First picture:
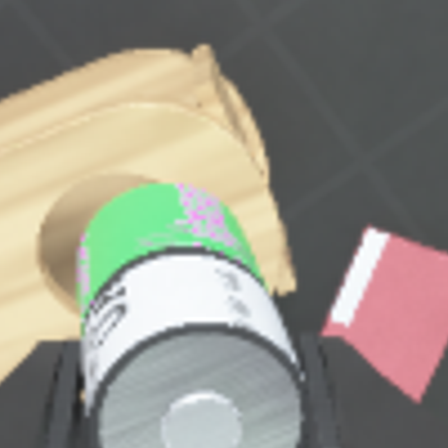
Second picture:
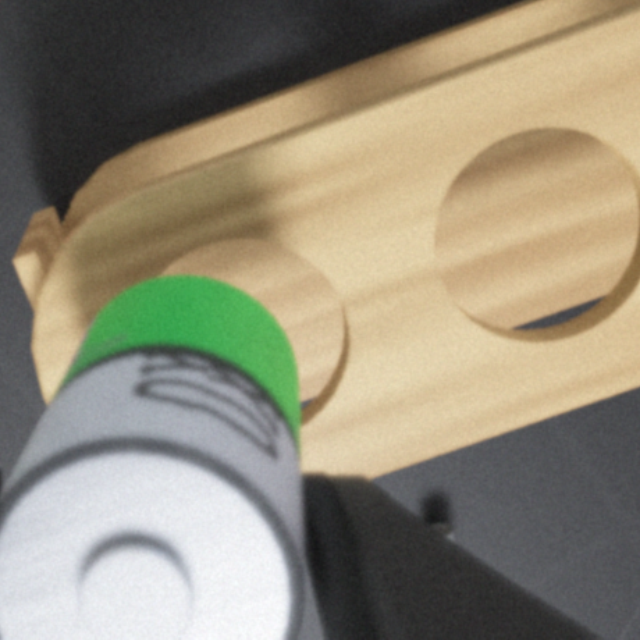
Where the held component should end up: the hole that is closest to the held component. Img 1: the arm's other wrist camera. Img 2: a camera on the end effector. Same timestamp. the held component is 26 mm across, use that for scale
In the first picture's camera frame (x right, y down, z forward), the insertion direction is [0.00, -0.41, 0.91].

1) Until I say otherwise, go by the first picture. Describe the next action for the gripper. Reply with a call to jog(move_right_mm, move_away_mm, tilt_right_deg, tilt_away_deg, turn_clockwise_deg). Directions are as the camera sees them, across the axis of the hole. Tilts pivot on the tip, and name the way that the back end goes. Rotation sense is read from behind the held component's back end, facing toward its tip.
jog(-6.7, 2.4, -6, 1, 0)
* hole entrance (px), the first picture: (120, 252)
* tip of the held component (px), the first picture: (163, 264)
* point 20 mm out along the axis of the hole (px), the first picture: (114, 304)
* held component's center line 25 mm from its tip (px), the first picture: (180, 334)
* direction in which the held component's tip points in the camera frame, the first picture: [-0.10, -0.41, 0.91]
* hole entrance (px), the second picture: (241, 344)
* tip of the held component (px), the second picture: (186, 382)
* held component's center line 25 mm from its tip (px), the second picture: (166, 468)
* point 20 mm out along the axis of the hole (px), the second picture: (253, 401)
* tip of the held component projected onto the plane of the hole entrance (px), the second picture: (184, 357)
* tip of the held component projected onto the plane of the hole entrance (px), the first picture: (164, 241)
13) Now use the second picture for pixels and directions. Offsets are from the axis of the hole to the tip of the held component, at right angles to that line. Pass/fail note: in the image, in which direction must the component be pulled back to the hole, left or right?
Right
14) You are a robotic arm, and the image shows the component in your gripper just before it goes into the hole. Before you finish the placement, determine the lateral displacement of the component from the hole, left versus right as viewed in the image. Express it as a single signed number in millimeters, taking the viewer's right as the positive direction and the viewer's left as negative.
-7.1 mm
